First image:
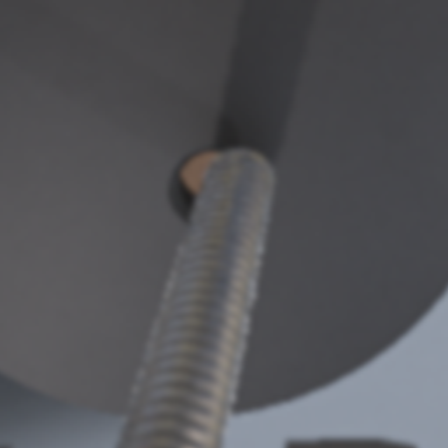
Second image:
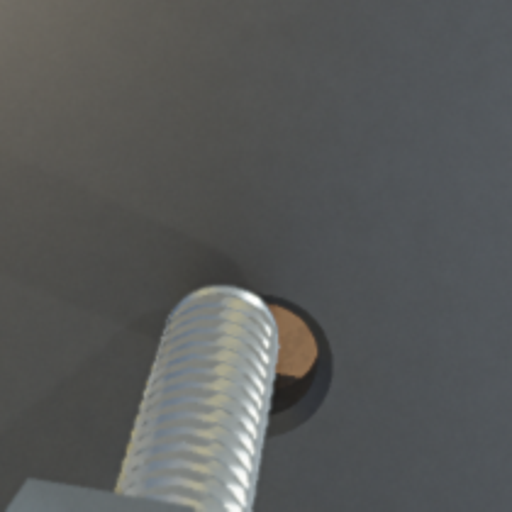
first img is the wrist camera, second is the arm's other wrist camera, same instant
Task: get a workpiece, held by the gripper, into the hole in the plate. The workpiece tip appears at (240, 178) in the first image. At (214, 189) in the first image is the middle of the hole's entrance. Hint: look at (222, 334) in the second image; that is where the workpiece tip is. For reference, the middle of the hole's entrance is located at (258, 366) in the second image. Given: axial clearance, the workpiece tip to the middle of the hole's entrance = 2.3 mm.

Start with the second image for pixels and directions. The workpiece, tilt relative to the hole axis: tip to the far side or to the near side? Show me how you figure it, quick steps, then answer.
If it were straight, the workpiece would be seen about 23° from end-on
It's seen about 30° from end-on
Its tail end leans 30 - 23 = 7° to the far side, so its tip points to the near side
Final answer: near side
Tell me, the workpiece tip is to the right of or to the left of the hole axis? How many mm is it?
left, 2.2 mm
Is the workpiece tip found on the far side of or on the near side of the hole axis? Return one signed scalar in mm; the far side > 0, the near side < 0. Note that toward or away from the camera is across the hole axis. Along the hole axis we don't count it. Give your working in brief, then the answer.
The second image: tip at (222, 334), hole at (258, 366)
The first image: tip at (240, 178), hole at (214, 189)
Let g be the gap along the axis, d the offset away from the second image's camera, and s the offset to the right in the second image
s ≈ -2.2 mm
In the second image it looks -1.2 mm out along the axis: 0.4 g + 0.92 d + 0.03 s = -1.2
In the first image it looks -0.9 mm out along the axis: 0.5 g + 0.08 d + 0.86 s = -0.9
Solving: g = 2.3 mm, d = -2.3 mm
Final answer: -2.3
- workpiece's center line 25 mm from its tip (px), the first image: (184, 392)
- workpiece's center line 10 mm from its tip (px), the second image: (196, 446)
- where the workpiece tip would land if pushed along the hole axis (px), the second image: (226, 317)
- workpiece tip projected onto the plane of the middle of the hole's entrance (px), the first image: (240, 165)
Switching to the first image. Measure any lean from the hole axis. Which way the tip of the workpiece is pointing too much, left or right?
It points too much to the right.
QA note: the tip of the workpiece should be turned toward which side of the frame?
Left
